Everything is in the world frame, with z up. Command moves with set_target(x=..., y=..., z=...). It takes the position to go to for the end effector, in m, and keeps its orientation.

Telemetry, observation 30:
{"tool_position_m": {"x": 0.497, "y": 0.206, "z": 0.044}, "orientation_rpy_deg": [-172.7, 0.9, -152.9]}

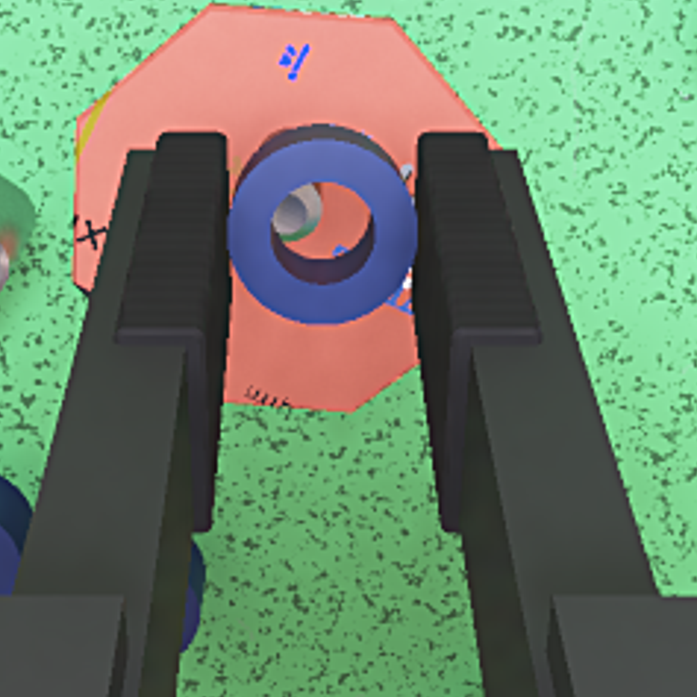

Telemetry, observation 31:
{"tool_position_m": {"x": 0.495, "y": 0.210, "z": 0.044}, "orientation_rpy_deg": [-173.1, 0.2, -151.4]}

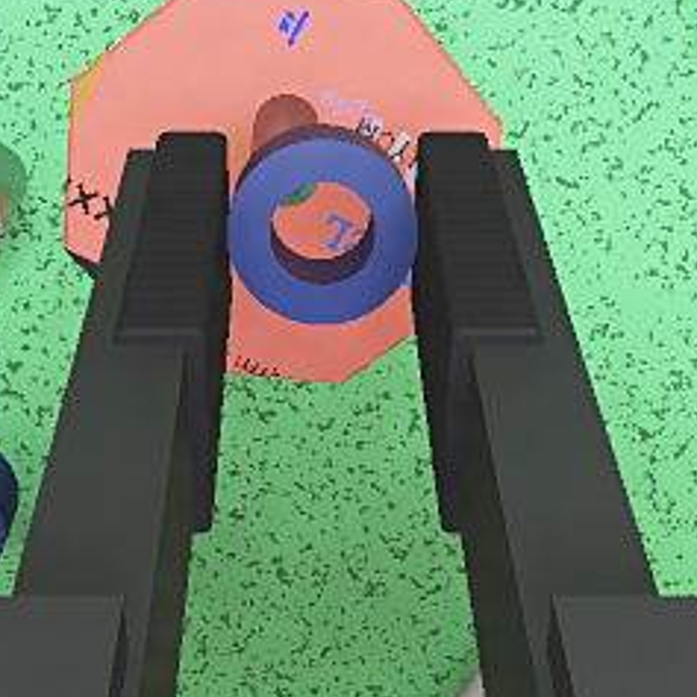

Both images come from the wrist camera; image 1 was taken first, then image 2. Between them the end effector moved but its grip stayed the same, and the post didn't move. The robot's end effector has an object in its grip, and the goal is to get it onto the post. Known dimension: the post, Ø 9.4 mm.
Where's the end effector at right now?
{"x": 0.495, "y": 0.210, "z": 0.044}
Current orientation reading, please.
[-173.1, 0.2, -151.4]
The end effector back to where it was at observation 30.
set_target(x=0.497, y=0.206, z=0.044)
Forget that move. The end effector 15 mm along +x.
set_target(x=0.510, y=0.210, z=0.044)
